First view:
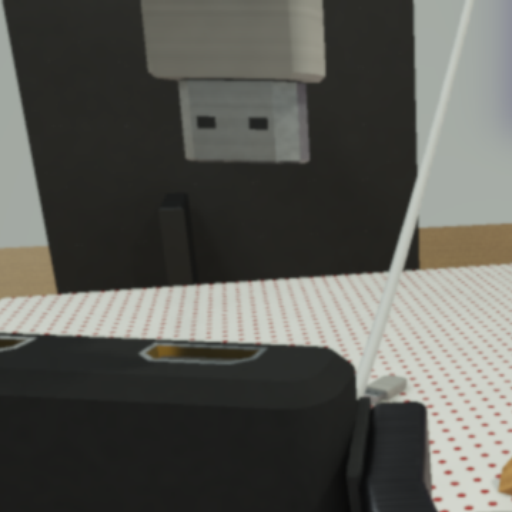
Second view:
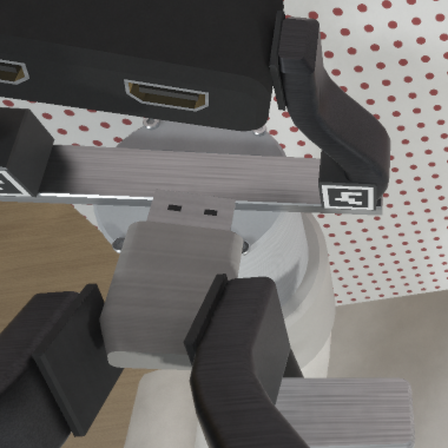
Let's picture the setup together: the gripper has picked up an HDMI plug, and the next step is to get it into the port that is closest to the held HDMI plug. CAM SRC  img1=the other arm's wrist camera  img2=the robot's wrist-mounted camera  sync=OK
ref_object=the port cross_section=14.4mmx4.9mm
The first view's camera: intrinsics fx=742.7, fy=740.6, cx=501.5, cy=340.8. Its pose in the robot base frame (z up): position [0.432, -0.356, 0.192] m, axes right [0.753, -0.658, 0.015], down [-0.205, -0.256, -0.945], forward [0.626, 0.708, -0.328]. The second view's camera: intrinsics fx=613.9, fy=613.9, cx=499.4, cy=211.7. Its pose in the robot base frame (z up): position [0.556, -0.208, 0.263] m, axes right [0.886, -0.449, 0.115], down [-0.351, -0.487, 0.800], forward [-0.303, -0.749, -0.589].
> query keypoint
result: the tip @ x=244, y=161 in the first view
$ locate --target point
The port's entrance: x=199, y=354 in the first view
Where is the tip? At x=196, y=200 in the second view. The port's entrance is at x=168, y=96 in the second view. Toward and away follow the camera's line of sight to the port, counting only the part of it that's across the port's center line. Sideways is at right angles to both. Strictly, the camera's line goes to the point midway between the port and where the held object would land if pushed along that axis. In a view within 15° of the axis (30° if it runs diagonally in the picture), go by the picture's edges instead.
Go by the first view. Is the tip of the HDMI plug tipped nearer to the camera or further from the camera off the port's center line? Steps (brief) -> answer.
If it were straight, the HDMI plug would be seen about 84° from end-on
It's seen about 87° from end-on
Its rear end leans 87 - 84 = 3° further from the camera, so its tip points nearer to the camera
Answer: nearer

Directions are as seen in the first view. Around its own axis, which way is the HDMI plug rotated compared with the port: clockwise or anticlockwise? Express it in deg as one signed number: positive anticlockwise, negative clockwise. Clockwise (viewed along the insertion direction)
-3

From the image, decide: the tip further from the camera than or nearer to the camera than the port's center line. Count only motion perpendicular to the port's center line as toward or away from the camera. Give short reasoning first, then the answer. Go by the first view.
The first view: tip at x=244, y=161, port at x=199, y=354
The second view: tip at x=196, y=200, port at x=168, y=96
Let g be the gap along the axis, d the offset away from the first view's camera, and s the offset to the right in the first view
s ≈ 7.8 mm
In the first view it looks 21.6 mm out along the axis: 0.94 g + 0.33 d - 0.01 s = 21.6
In the second view it looks 17.8 mm out along the axis: 0.73 g - 0.53 d - 0.44 s = 17.8
Solving: g = 25.0 mm, d = -5.6 mm
Answer: nearer
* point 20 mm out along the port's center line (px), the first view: x=179, y=200
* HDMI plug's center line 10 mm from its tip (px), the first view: x=237, y=70
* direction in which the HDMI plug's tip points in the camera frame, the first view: [-0.02, 0.96, 0.27]
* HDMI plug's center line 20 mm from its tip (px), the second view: x=176, y=286
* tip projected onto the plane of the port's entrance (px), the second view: x=216, y=109
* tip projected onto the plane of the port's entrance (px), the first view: x=265, y=361

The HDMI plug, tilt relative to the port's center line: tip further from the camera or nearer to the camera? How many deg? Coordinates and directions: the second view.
further, 4°

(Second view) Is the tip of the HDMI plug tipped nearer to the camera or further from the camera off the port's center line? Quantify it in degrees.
further, 4°
